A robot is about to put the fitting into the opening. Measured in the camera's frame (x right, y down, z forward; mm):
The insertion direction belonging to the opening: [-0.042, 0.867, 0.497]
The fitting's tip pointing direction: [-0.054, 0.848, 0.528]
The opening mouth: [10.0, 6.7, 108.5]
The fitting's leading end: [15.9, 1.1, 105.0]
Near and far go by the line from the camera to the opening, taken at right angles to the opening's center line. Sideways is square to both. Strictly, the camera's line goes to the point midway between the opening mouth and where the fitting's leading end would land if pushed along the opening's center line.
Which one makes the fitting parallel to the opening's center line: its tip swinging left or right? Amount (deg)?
right, 1°

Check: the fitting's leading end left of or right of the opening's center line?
right

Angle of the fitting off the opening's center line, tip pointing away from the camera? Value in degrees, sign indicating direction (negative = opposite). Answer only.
2
